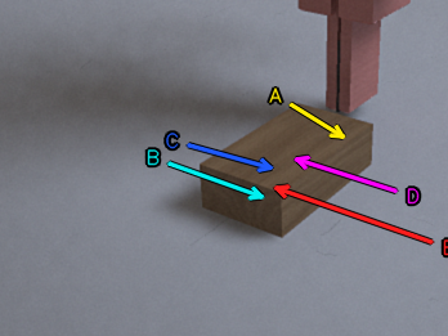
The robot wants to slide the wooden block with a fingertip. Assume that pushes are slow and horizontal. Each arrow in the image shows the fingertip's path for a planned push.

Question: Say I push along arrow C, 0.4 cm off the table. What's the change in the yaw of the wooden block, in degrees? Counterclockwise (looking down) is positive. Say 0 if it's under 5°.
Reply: 0
